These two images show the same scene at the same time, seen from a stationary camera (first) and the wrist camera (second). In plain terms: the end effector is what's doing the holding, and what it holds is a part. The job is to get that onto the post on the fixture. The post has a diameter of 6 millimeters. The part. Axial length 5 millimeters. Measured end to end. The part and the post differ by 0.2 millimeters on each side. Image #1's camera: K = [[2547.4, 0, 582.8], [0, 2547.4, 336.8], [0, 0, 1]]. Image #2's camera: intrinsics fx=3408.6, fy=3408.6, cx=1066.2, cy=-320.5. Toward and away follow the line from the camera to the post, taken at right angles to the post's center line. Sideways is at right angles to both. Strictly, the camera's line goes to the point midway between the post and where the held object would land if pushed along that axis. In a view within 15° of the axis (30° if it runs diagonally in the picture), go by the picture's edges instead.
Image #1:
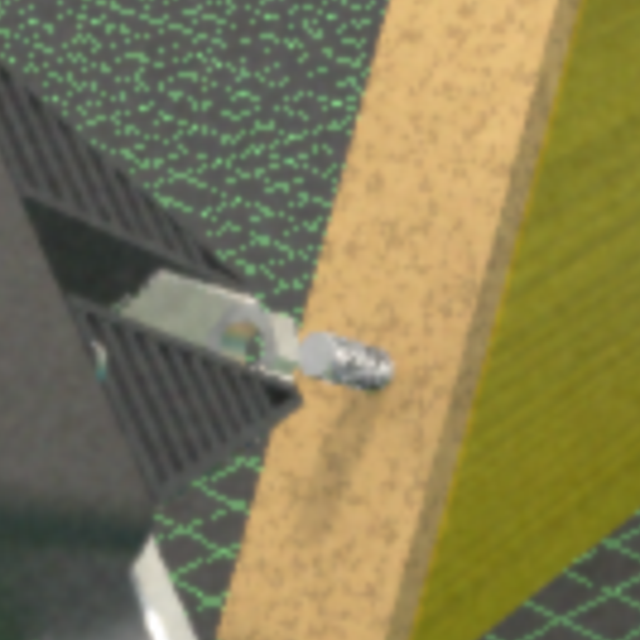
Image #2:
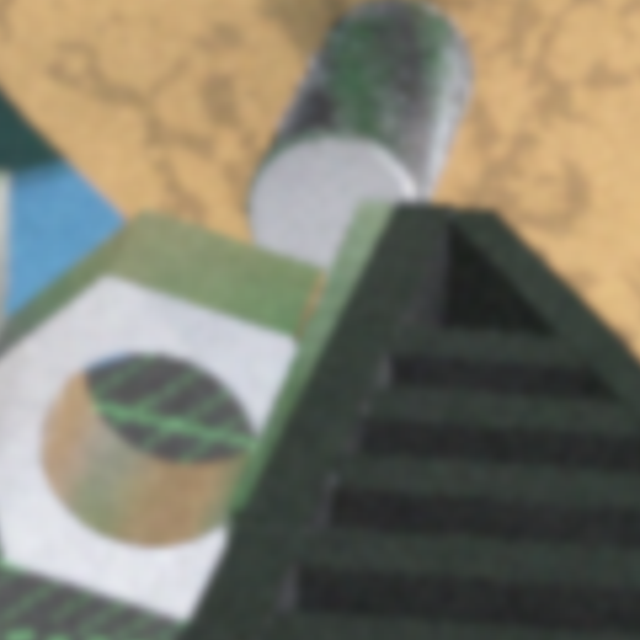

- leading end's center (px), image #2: (188, 370)
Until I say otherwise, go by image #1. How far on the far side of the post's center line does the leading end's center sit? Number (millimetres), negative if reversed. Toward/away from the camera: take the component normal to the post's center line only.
-1.5
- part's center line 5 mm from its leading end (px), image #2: (149, 449)
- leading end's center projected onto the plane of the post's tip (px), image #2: (267, 208)
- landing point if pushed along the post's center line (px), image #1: (322, 368)
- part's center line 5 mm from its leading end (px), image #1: (241, 346)
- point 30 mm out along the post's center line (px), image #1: (167, 313)
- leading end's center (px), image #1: (266, 353)
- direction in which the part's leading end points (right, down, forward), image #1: [0.47, 0.16, 0.87]
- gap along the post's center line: 12.0 mm
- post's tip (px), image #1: (315, 354)
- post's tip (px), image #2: (331, 214)
